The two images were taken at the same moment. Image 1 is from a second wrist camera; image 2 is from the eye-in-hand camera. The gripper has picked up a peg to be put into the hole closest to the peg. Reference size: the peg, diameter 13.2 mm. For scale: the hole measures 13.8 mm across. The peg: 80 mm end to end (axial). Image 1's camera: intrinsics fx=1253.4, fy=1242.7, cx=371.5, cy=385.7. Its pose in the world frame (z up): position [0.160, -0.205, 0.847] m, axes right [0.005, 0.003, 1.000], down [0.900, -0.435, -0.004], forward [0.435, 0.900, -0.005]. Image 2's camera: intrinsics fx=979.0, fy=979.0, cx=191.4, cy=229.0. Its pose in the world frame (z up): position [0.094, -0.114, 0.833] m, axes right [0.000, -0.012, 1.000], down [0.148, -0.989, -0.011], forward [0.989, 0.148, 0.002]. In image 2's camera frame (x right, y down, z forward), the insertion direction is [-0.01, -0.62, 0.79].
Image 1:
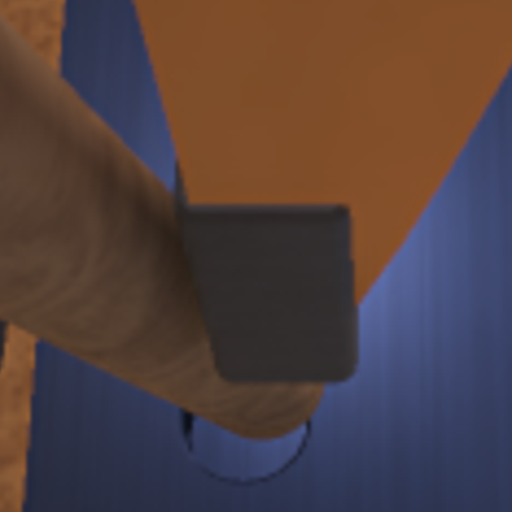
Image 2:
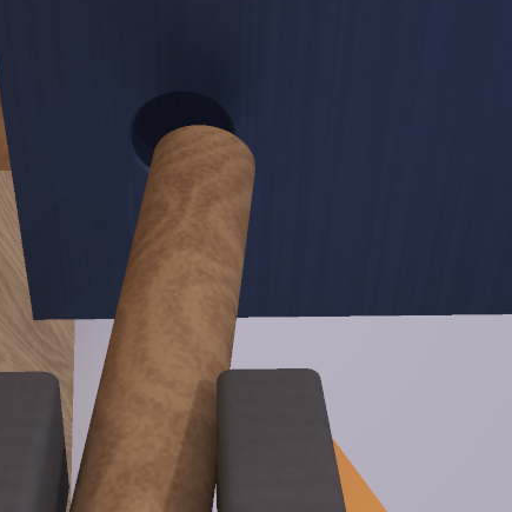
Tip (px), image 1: (263,378)
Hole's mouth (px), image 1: (244,419)
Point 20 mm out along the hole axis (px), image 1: (223,362)
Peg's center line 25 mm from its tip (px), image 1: (196,329)
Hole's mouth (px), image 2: (181,138)
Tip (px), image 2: (203,164)
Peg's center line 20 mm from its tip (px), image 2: (182,282)
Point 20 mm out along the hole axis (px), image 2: (181,228)
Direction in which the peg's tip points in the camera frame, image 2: [0.13, -0.72, 0.69]
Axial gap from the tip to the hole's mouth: 9.2 mm
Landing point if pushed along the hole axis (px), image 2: (202,126)
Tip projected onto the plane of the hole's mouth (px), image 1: (270,403)
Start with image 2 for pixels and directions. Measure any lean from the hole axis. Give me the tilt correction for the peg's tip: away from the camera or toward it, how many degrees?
Away from the camera, 8°
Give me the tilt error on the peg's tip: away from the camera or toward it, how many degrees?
Toward the camera, 8°
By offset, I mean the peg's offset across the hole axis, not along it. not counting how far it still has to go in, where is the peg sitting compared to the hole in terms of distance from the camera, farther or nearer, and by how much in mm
nearer, 1.9 mm
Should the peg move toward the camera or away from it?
away
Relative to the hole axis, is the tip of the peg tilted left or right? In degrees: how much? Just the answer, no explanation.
8 degrees right
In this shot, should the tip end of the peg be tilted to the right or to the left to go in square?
It should be tilted to the left.
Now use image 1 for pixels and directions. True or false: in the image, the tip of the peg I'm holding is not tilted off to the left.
True
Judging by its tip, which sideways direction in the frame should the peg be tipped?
Left
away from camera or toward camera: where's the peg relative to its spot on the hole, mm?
away from camera, 0.9 mm
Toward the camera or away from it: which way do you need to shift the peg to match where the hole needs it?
Toward
